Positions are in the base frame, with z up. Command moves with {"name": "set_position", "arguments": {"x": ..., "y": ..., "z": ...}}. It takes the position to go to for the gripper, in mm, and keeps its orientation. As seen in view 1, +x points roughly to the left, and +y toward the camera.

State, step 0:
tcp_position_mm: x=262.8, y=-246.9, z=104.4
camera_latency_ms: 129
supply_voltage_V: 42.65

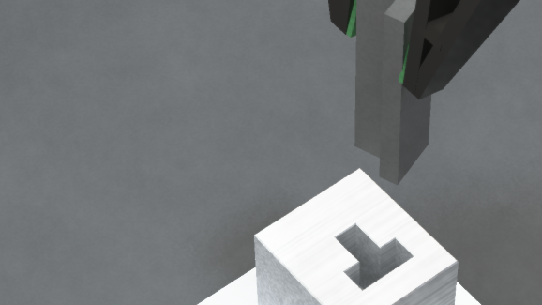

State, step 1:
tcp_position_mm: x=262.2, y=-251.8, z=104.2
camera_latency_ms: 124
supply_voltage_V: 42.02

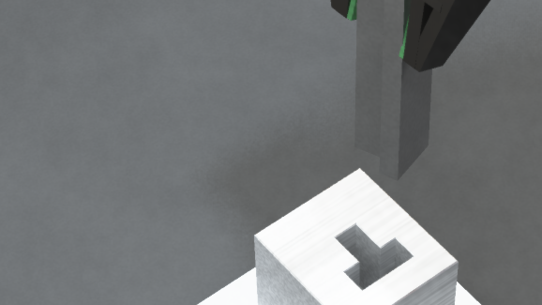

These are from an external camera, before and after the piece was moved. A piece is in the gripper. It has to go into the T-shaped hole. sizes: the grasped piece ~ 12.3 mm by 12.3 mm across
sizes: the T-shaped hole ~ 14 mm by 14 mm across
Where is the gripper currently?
x=262.2, y=-251.8, z=104.2

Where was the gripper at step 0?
x=262.8, y=-246.9, z=104.4
